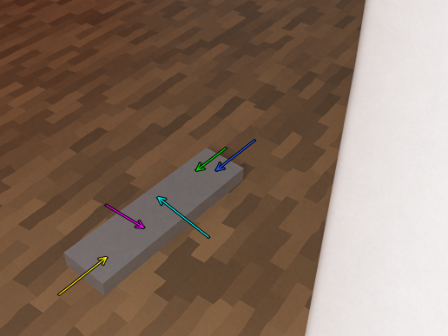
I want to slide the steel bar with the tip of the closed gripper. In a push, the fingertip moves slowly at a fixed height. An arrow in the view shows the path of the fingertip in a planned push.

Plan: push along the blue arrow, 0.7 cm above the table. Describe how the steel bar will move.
It slides along with almost no turn.
